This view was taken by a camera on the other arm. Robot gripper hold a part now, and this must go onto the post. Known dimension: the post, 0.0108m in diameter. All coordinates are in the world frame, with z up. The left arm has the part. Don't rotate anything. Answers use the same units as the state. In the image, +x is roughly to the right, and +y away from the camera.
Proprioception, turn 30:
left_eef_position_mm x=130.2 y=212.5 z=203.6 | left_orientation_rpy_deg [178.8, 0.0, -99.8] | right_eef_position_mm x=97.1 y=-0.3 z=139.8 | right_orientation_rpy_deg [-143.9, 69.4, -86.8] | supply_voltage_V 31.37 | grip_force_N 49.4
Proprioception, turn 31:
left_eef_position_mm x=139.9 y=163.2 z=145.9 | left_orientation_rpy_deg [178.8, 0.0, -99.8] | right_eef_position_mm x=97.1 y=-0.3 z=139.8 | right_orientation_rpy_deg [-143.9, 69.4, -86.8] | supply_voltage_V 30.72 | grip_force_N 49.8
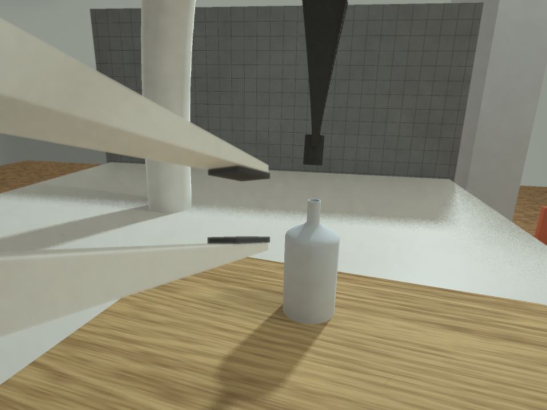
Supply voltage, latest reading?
30.72 V
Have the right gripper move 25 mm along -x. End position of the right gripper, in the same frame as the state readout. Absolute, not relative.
x=72.1 y=-0.3 z=139.8
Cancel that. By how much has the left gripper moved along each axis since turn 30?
x=9.7 y=-49.3 z=-57.7
